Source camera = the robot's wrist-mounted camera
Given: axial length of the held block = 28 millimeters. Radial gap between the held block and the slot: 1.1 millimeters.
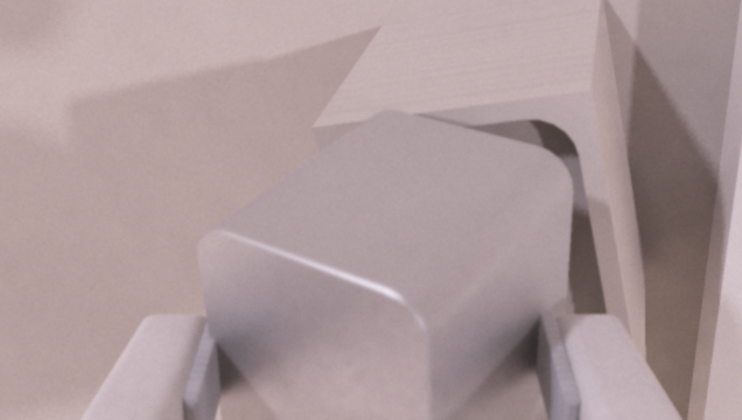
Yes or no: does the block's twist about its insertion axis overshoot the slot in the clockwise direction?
Yes

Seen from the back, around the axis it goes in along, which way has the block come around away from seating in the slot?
Clockwise

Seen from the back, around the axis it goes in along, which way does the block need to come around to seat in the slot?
Counterclockwise

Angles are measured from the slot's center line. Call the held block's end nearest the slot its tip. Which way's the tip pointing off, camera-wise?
Toward the camera.

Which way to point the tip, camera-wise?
Away from the camera.

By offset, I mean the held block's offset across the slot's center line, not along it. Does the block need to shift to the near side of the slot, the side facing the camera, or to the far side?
far

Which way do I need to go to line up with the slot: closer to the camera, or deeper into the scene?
Deeper into the scene.

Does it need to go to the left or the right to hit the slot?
right

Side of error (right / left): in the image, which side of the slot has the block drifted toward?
Left

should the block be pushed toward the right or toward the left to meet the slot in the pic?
toward the right

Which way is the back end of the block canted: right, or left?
It's canted left.

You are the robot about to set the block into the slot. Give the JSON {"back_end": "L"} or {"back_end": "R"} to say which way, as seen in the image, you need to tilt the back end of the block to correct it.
{"back_end": "R"}
